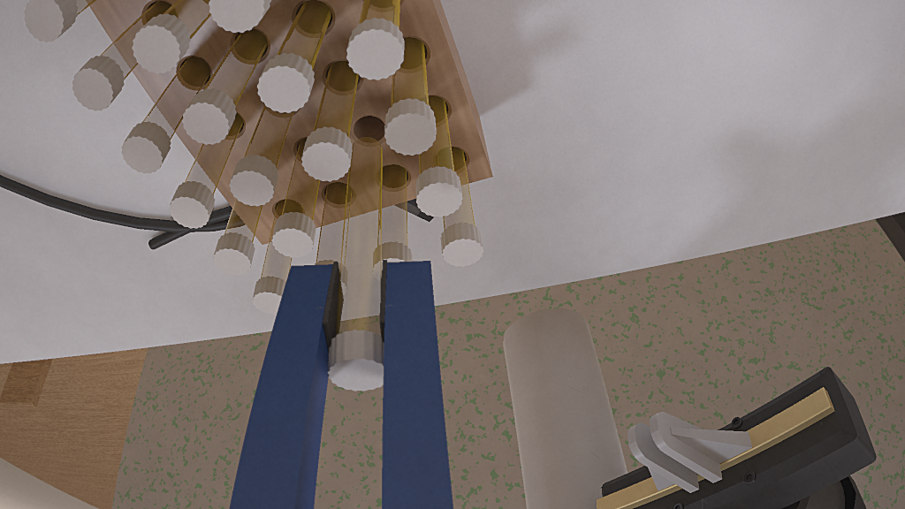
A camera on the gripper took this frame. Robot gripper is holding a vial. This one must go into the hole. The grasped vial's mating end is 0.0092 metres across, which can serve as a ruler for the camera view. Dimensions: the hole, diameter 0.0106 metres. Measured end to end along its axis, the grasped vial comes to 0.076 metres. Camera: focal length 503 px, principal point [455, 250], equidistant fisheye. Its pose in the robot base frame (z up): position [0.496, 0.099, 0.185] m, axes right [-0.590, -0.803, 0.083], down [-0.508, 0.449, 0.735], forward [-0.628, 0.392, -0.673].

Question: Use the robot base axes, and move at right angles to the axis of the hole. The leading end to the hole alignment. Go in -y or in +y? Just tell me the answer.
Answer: +y
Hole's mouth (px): [369, 131]
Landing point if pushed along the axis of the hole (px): [369, 121]
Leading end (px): [366, 149]

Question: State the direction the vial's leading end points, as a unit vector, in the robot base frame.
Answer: [-0.03, 0.05, -1.00]
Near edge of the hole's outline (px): [370, 117]

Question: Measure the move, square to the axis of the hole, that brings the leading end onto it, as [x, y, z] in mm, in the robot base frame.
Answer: [-2.9, 2.5, 0.0]
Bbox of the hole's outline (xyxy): [353, 117, 385, 144]
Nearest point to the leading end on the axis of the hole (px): [367, 159]
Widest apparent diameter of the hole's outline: 33 px
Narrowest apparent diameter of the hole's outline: 27 px

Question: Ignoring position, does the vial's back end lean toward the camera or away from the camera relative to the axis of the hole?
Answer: Toward

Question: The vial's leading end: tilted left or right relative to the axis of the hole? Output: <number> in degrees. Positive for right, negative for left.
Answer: -1

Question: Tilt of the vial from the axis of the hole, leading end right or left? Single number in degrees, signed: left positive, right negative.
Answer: 1
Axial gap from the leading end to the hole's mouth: 15.2 mm

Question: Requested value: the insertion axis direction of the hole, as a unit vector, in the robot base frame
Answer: [0.00, 0.00, -1.00]
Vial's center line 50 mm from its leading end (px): [360, 274]

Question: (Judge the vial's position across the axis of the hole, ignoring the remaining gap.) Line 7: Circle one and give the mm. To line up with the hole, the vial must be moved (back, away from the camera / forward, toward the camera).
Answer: Back, away from the camera, 3.8 mm

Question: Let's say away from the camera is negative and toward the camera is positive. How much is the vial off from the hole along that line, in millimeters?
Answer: +3.8 mm
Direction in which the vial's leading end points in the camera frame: [-0.11, -0.70, 0.71]
